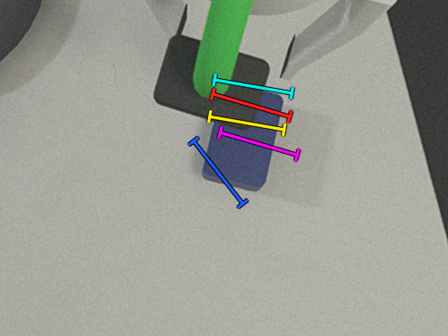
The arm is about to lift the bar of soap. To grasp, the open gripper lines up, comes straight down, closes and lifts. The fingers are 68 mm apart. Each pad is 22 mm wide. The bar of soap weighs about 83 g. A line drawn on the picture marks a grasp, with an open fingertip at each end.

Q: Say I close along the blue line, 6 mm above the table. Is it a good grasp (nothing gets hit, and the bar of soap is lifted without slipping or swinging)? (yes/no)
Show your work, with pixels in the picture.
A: Open fingertips: [193, 141] and [242, 203]
Way in: clear.
The fingers overlap it by 18 mm from their tips.
They meet a corner or a slope.
That's too steep for friction to hold.
Answer: no
